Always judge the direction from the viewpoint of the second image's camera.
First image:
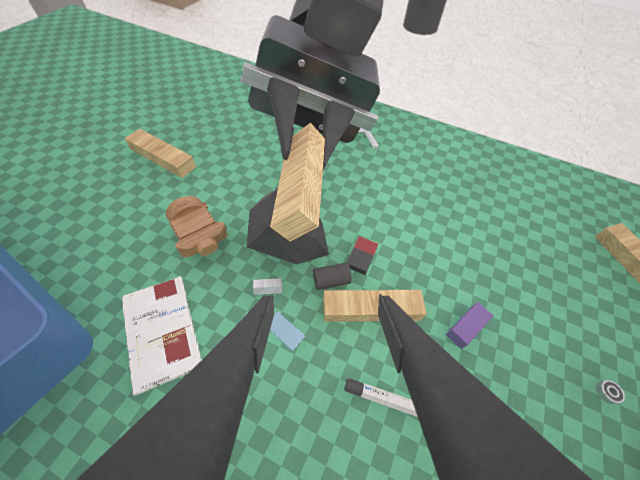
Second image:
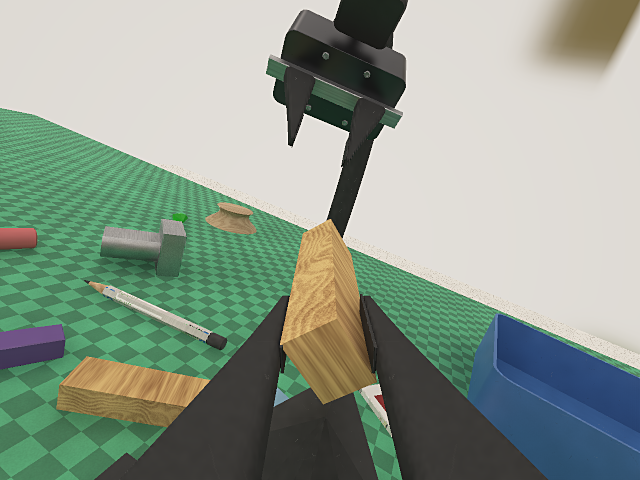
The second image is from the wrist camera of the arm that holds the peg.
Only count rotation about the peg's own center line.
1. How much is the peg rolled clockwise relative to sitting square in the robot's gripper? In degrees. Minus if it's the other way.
-29.4
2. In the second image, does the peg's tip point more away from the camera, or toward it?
Away
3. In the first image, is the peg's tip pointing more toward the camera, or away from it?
Toward
